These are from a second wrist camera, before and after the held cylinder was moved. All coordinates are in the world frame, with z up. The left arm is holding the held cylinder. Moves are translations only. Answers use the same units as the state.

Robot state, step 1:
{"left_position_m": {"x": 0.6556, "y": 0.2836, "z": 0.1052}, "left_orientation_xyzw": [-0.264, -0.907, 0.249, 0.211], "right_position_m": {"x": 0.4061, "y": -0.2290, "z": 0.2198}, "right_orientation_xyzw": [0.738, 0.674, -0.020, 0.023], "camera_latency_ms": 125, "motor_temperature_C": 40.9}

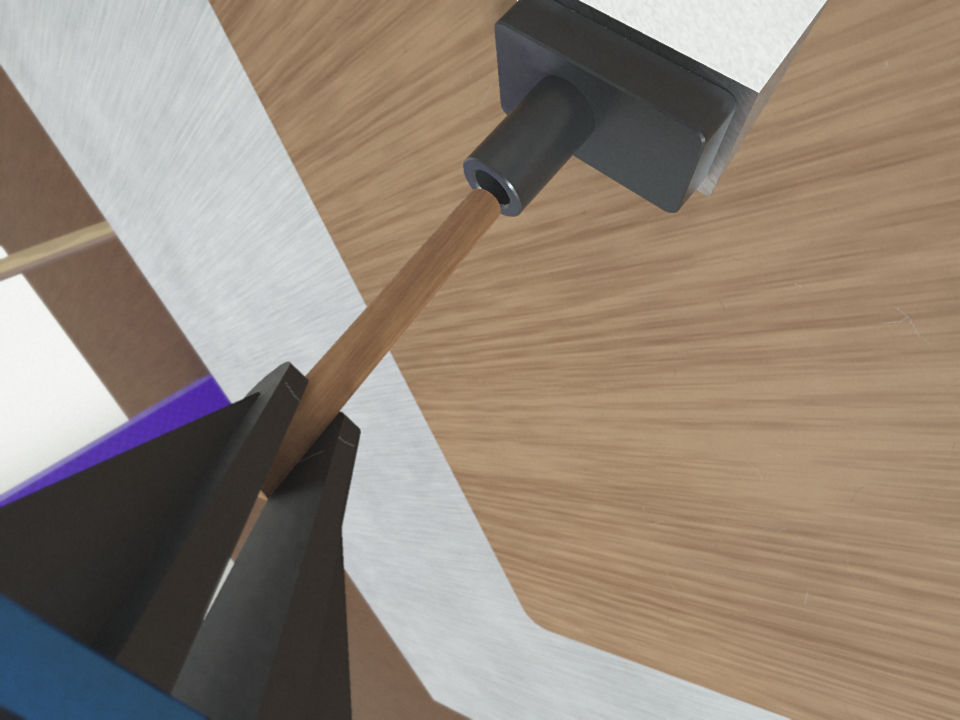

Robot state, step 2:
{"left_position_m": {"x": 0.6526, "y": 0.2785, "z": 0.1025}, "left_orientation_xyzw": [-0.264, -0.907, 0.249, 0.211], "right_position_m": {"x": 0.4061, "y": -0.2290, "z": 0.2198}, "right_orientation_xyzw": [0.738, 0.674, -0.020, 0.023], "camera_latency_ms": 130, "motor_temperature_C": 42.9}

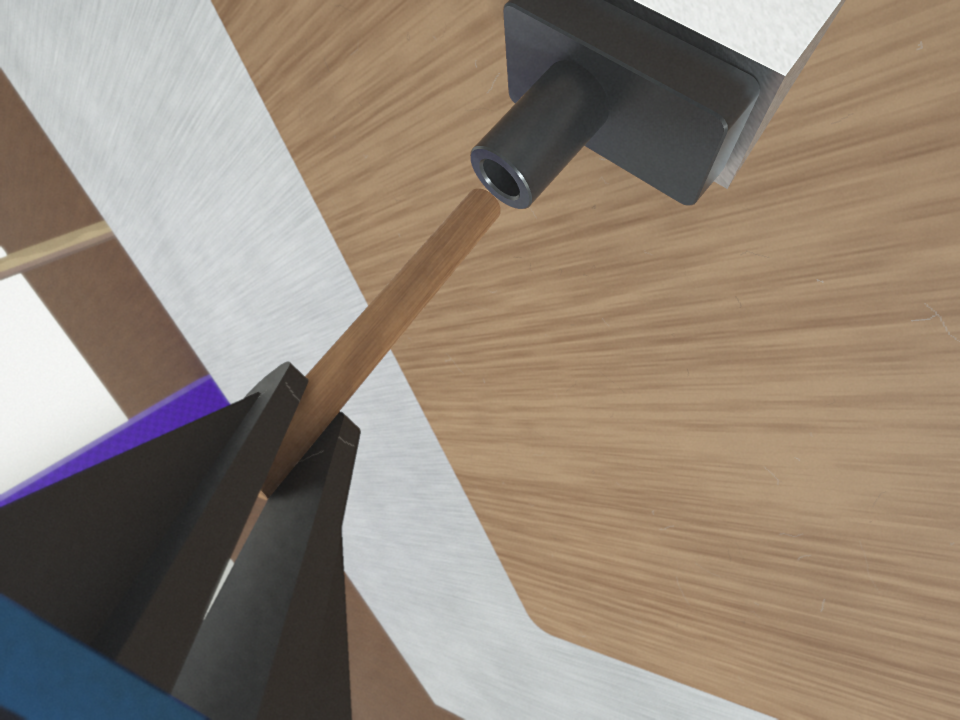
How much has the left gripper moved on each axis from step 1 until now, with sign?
{"x": -0.0030, "y": -0.0051, "z": -0.0027}

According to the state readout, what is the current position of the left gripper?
{"x": 0.6526, "y": 0.2785, "z": 0.1025}
